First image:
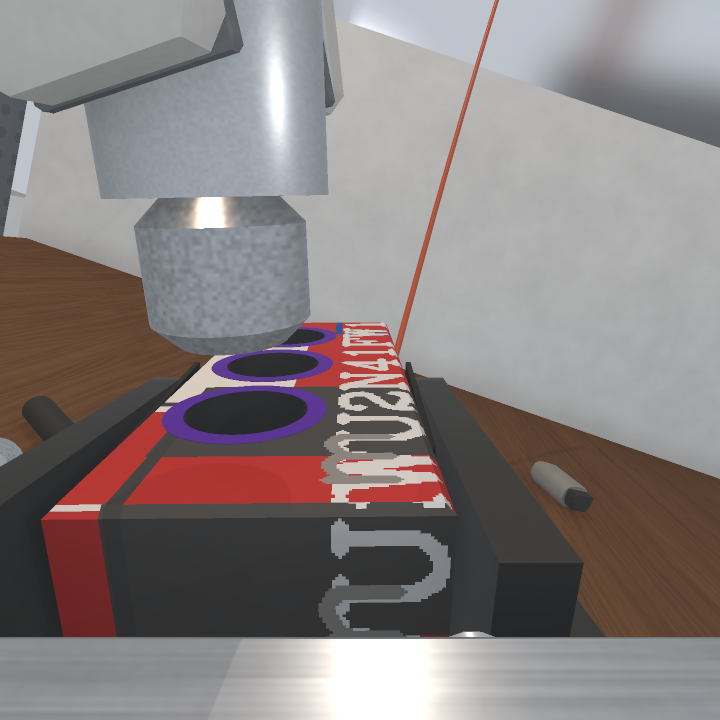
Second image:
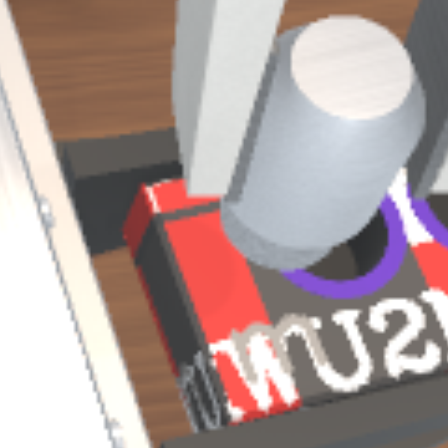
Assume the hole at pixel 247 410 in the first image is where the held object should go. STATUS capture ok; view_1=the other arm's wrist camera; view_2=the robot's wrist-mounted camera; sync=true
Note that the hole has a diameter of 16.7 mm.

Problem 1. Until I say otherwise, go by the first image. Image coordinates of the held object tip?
(235, 338)
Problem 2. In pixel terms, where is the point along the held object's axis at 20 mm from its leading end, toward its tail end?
(213, 127)
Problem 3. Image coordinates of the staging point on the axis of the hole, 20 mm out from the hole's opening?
(237, 262)
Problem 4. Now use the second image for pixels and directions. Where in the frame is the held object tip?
(275, 222)
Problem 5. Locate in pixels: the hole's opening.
(331, 228)
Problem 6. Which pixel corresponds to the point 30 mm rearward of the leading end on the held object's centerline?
(330, 111)
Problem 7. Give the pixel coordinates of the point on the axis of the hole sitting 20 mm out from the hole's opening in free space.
(377, 163)
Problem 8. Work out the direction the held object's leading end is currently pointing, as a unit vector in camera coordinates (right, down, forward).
[-0.02, 0.45, 0.89]
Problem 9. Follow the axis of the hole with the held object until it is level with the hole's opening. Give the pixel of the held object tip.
(251, 262)
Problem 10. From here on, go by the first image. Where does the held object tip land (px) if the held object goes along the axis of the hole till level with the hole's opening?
(243, 453)
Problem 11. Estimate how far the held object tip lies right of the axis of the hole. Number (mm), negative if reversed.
-0.8
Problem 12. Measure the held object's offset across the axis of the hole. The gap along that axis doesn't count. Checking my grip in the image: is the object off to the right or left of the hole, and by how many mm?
Left, 0.8 mm
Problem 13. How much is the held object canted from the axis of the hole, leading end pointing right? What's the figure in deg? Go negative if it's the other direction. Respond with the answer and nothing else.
2
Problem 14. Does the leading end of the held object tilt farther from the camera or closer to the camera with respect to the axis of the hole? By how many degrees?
farther, 3 degrees
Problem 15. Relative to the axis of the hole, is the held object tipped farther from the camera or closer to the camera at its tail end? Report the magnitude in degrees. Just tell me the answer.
closer, 3 degrees
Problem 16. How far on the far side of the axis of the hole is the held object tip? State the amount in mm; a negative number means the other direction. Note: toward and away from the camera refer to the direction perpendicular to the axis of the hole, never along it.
-13.6
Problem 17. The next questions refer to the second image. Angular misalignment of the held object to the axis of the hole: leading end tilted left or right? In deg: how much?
right, 4 degrees
